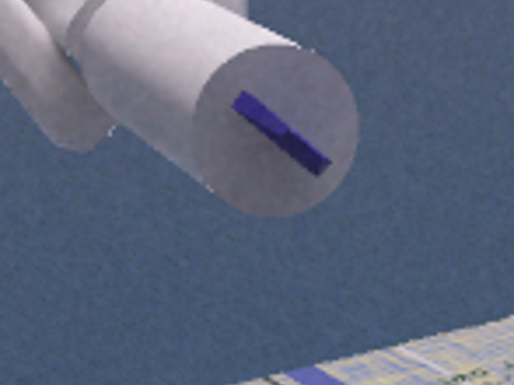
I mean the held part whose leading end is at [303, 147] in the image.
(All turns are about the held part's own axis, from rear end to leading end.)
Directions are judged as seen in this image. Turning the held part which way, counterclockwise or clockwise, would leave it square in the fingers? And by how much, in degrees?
Clockwise, 12.8°
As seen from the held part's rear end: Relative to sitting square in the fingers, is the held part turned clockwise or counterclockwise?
Clockwise
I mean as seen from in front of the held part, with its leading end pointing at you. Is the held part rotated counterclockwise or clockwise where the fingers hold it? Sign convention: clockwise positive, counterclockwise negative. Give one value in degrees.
-12.8
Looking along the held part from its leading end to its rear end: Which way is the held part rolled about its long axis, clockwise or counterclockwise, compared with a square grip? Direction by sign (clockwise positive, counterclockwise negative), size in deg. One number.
-12.8
